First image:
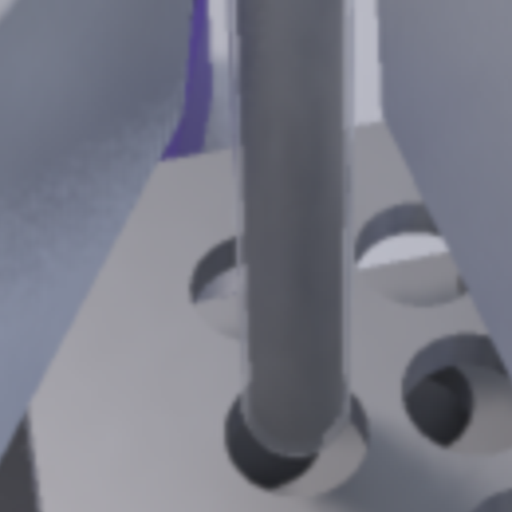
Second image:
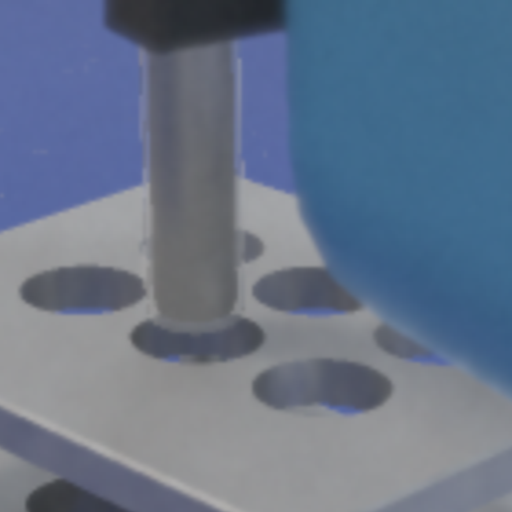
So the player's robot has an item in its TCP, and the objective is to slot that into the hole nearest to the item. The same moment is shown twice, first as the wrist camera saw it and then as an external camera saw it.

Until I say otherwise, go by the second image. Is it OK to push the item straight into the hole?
Yes. It's lined up and straight, so guide it straight in.
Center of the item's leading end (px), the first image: (296,413)
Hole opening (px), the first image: (296,430)
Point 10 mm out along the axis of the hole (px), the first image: (295,349)
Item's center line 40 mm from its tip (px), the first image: (291,36)
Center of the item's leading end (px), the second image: (195,316)
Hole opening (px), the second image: (197,336)
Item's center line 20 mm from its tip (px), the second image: (190,93)
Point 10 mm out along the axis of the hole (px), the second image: (195,226)
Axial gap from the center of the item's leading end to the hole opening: 1.7 mm
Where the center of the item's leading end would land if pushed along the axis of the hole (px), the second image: (195,335)
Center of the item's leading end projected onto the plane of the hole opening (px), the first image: (296,427)
